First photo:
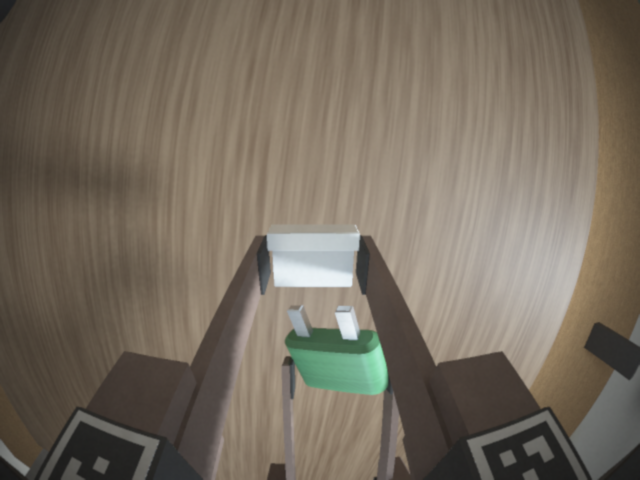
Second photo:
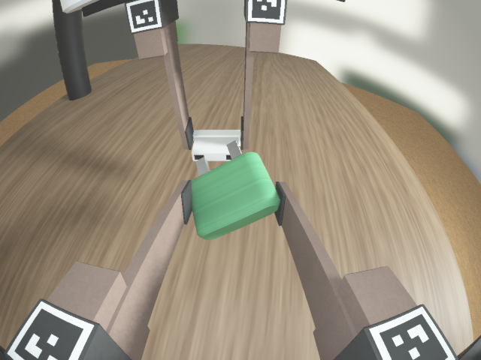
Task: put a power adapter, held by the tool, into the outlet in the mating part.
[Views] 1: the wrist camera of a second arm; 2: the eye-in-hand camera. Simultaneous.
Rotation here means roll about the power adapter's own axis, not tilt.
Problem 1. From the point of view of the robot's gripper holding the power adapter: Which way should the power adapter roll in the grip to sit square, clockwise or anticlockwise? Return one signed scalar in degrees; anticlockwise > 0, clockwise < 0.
-24
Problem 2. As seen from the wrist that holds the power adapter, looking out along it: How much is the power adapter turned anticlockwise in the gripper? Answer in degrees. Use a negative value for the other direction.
+24
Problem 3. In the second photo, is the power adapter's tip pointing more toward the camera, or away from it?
Away
